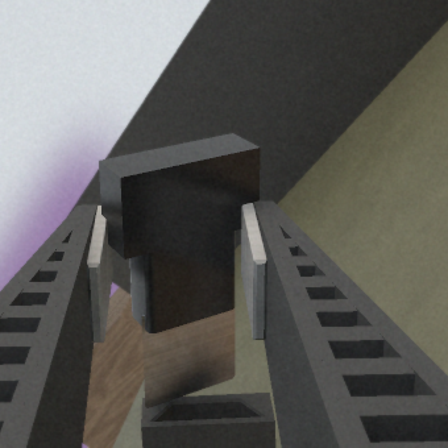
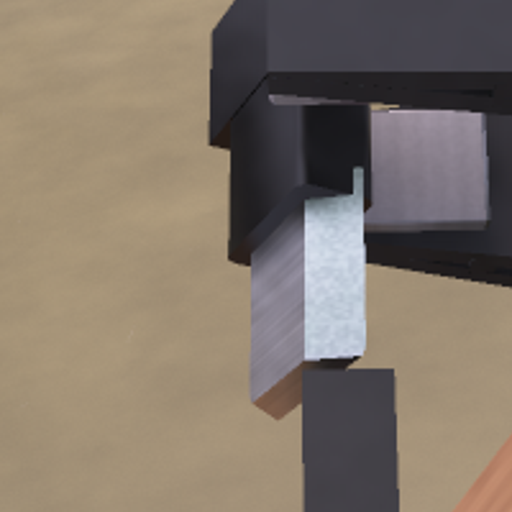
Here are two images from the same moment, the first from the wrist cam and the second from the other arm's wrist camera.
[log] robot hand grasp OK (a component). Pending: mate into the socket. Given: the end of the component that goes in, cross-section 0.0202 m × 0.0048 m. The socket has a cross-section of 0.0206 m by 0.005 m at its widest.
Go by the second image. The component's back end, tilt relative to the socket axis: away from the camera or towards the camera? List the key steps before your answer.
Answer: Tip at (297, 386)
30 mm back along its center line: (298, 126)
If it were straight, that would be at (294, 121)
The difference has a component of 5.0 px away from the camera
At about 4.7 px/mm, that's 5.0 / 4.7 = 1.1 mm
Its back end leans asin(1.1 / 30) = 2° that way, so its tip points towards the camera
So: Away

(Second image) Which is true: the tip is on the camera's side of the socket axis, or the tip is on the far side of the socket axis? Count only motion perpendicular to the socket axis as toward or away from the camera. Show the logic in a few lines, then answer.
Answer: The second image: tip at (297, 386), socket at (349, 413)
The first image: tip at (185, 387), socket at (206, 409)
Let g be the gap along the axis, d the offset away from the second image's camera, and s the offset to the right in the second image
s ≈ -5.1 mm
In the second image it looks 2.8 mm out along the axis: 0.94 g - 0.33 d - 0.01 s = 2.8
In the first image it looks -3.9 mm across the axis (right is positive): 1.0 d + 0.03 s = -3.9
Solving: g = 1.6 mm, d = -3.7 mm
So: Camera's side

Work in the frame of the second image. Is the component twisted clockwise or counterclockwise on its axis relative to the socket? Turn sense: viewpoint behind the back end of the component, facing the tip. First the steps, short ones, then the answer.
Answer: Across its tip, its midline runs from (277, 382) to (318, 390)
Matched to the socket, that would run from (275, 386) to (320, 385)
So it's rolled about 28° counterclockwise
So: Counterclockwise
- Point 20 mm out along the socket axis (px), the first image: (201, 318)
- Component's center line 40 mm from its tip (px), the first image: (181, 202)
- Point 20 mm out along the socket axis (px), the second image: (344, 235)
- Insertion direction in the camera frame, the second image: [0.01, 0.94, -0.35]
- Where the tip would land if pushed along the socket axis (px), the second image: (298, 401)
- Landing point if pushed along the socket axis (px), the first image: (186, 394)
